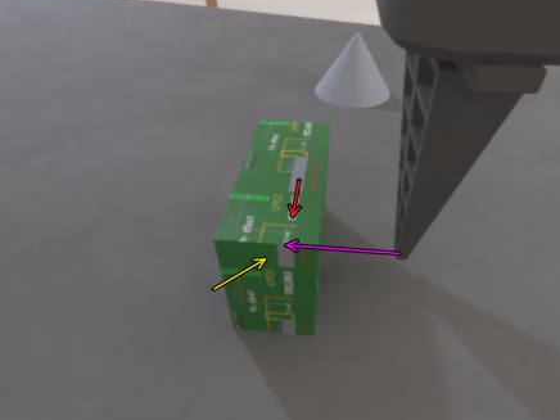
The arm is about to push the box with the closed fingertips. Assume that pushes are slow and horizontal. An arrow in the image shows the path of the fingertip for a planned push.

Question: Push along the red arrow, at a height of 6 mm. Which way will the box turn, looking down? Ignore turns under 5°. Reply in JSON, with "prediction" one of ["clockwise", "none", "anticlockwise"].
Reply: {"prediction": "none"}

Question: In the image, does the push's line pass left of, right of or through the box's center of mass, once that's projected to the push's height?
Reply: Through it

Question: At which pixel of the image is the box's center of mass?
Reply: (285, 219)

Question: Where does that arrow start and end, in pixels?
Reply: From (299, 180) to (292, 216)
